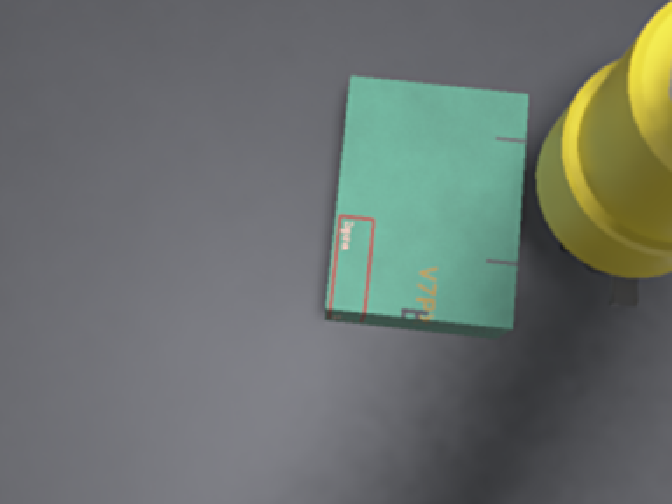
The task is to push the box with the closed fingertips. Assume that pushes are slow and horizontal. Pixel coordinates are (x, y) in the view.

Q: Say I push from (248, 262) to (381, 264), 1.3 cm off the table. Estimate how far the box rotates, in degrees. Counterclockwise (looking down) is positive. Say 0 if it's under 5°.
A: 9
